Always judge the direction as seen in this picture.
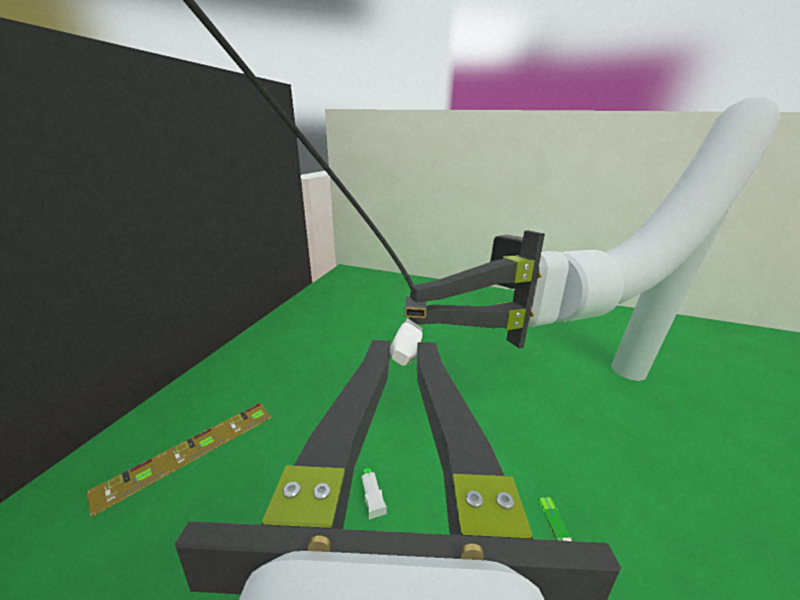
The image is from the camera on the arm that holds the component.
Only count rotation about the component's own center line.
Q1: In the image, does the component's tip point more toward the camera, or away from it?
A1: Away

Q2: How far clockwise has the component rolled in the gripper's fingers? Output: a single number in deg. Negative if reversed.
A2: 30
